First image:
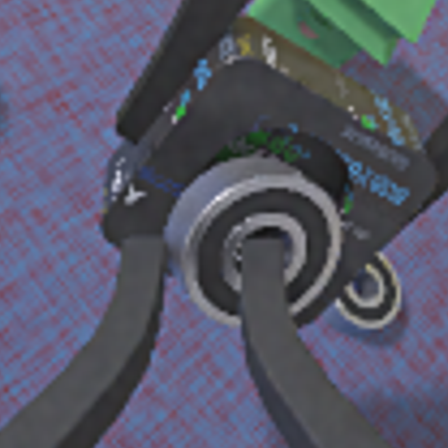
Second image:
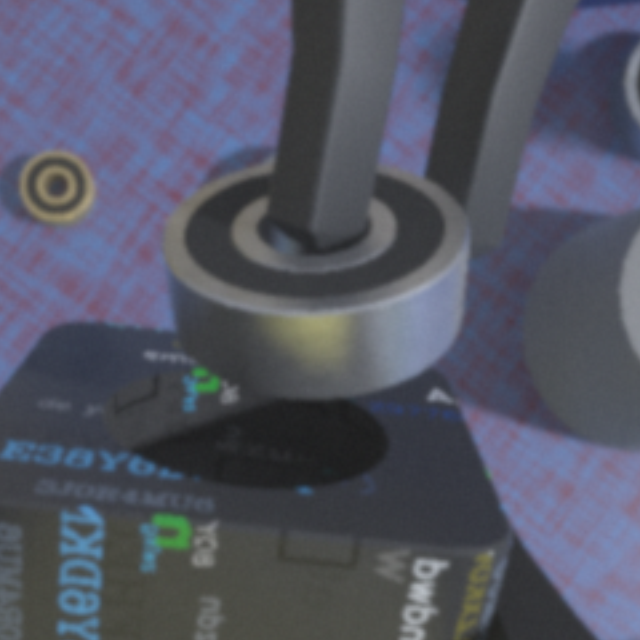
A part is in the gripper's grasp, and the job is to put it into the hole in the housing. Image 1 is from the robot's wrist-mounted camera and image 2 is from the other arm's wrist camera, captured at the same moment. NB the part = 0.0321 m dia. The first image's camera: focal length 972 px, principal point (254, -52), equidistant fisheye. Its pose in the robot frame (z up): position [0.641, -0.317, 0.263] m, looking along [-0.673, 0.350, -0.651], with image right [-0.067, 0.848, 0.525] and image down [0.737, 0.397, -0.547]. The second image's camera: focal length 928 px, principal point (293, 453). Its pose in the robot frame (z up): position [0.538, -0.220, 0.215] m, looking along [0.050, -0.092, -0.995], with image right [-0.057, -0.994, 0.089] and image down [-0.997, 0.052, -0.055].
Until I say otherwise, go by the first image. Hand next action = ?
Tilt the part's rear end 19 degrees left and 7 degrees away from the camera, pivoting on its leading end. Move the part 7.1 mm right and 1.3 mm away from the camera. Then slide it straight in.
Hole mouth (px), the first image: (274, 196)
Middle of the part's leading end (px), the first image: (243, 232)
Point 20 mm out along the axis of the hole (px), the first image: (285, 253)
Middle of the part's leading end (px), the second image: (316, 307)
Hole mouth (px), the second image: (248, 421)
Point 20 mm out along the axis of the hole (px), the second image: (268, 247)
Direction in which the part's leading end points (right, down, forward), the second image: [0.04, 0.73, 0.68]
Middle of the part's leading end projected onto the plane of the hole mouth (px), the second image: (301, 414)
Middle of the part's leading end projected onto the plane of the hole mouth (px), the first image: (239, 196)
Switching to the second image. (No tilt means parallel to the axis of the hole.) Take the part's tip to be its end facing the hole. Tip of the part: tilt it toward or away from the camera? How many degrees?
Toward, 18°
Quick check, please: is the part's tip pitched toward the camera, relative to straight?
No
